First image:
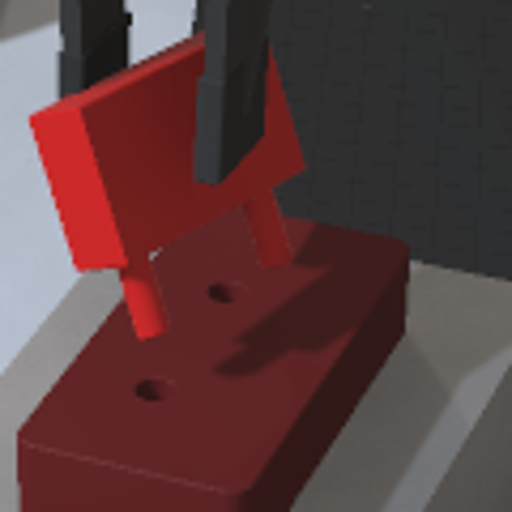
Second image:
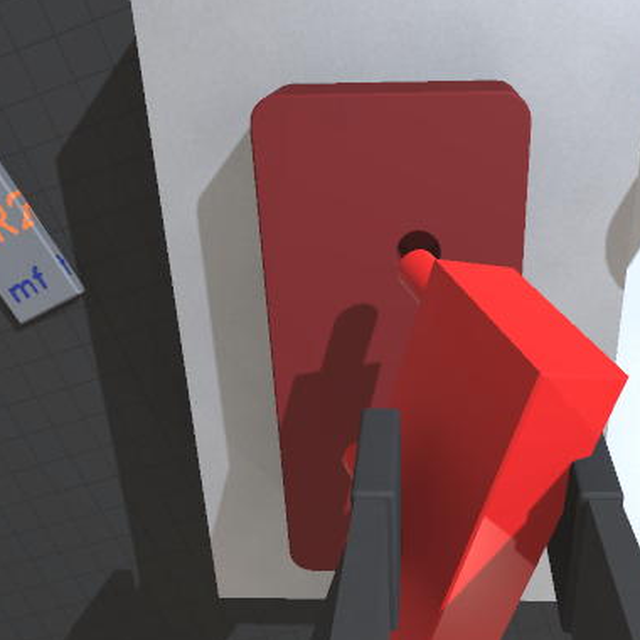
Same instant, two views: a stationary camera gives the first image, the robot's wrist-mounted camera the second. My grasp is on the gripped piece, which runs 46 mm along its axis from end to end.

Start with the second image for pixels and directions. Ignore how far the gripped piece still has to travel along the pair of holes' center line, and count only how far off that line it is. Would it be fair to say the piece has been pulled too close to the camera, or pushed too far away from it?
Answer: pulled
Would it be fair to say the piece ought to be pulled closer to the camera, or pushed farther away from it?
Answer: pushed
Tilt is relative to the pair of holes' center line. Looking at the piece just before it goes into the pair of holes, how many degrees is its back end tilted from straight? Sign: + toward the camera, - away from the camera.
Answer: -9.7°
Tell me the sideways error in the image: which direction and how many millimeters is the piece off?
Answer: Left, 5.8 mm
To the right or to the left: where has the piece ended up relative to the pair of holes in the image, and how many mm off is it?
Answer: To the left, 5.8 mm
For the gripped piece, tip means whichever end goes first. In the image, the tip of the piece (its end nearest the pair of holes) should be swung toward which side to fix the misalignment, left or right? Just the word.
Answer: right
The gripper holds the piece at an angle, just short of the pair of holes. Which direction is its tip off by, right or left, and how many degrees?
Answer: Left, 24.0 degrees
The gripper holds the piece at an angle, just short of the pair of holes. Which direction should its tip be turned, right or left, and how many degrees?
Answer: Right, 24.0 degrees
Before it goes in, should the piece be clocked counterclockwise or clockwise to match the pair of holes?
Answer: counterclockwise
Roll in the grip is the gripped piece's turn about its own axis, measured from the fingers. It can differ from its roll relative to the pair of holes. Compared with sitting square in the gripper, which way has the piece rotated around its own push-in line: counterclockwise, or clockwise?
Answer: It has rotated clockwise, by 18.0 degrees.
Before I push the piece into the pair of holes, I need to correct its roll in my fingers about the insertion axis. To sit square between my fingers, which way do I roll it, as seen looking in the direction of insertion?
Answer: Counterclockwise
